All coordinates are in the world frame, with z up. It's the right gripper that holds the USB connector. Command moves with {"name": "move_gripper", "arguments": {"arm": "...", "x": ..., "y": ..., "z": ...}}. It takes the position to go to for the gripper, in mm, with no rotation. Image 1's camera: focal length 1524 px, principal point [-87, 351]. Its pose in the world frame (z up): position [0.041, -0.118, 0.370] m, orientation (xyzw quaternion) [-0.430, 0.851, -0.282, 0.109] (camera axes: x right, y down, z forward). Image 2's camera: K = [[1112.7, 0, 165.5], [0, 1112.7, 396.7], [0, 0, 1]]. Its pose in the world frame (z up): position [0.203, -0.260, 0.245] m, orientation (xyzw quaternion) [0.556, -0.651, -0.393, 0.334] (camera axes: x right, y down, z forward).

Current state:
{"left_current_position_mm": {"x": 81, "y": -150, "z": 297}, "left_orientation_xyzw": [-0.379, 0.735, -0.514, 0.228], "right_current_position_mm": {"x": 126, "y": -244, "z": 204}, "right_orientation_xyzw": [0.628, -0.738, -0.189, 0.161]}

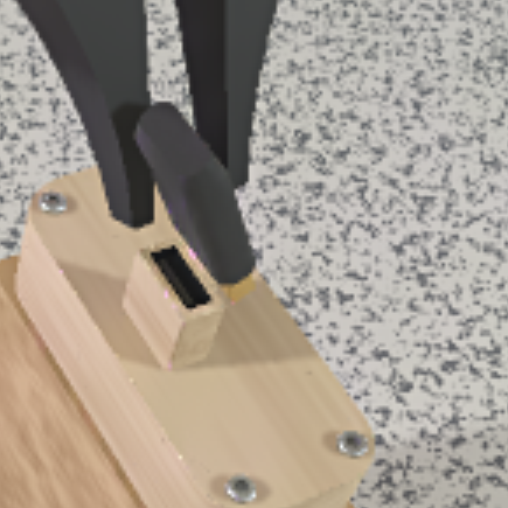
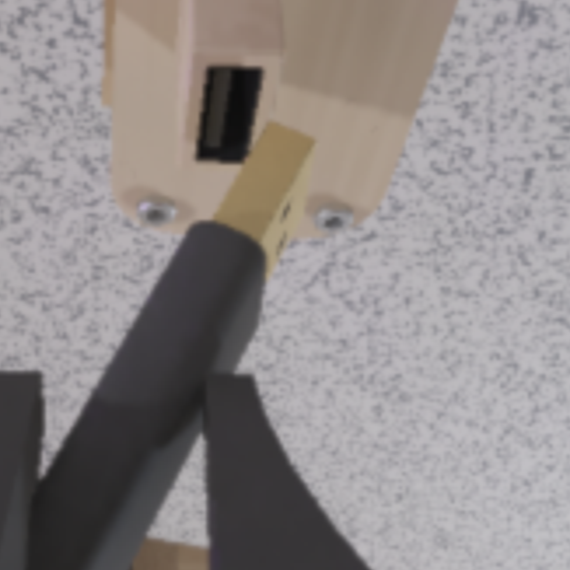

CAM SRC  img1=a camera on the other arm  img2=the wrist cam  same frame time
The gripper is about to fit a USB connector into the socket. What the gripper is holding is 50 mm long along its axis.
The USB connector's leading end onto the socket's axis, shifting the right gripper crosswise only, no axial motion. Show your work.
Now at {"x": 126, "y": -244, "z": 204}
Move by {"x": 4, "y": 5, "z": 0}
x: 126 + 4 = 130
y: -244 + 5 = -239
z: 204 + 0 = 204
=> {"name": "move_gripper", "arguments": {"arm": "right", "x": 130, "y": -239, "z": 204}}
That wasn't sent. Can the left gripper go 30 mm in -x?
{"name": "move_gripper", "arguments": {"arm": "left", "x": 51, "y": -150, "z": 297}}
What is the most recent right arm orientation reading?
[0.628, -0.738, -0.189, 0.161]
